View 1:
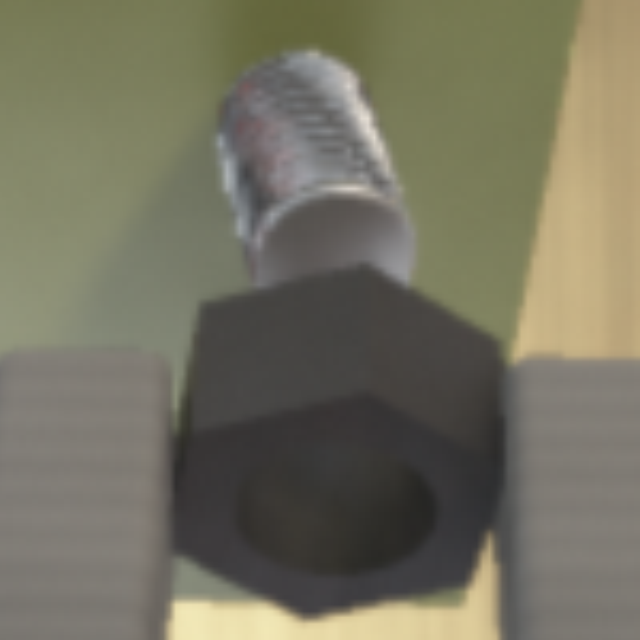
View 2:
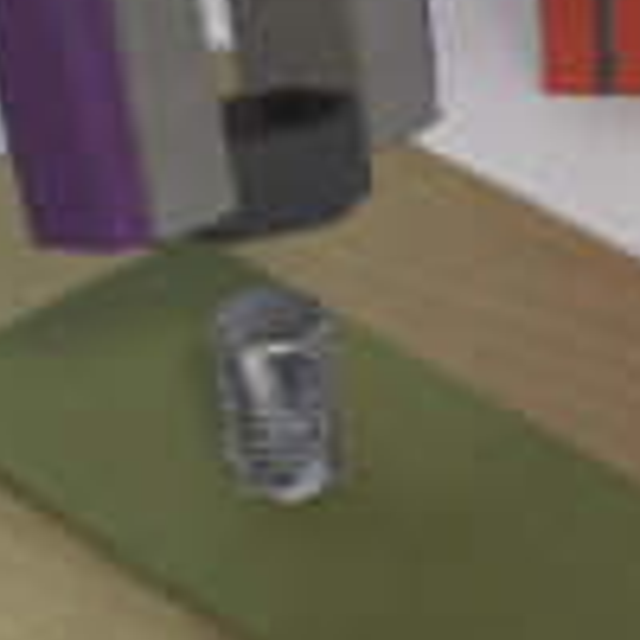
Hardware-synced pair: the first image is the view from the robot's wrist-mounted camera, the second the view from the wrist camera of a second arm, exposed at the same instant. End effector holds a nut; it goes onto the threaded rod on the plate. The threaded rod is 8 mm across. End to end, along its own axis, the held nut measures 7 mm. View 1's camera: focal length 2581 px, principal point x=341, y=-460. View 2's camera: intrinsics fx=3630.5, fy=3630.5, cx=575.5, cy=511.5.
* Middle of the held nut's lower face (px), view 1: x=337, y=374
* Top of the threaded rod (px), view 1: x=334, y=262
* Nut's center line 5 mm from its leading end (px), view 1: x=335, y=473
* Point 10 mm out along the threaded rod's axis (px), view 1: x=372, y=396
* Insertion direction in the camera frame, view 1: [-0.16, -0.30, 0.94]
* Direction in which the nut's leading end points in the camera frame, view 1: [0.01, -0.54, 0.84]
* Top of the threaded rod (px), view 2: x=272, y=316
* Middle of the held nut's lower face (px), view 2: x=267, y=213
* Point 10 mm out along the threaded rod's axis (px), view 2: x=260, y=191
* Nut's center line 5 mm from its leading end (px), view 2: x=255, y=141
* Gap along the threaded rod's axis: 7.5 mm
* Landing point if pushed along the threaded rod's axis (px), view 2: x=275, y=306
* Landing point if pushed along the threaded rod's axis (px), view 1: x=310, y=275

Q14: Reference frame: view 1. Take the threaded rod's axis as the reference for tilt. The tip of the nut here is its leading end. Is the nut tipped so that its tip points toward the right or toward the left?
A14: Its tip points toward the right.

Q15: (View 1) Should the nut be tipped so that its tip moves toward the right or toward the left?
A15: Its tip should move toward the left.

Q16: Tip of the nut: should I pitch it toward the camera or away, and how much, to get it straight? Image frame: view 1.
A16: Away, 12.8°
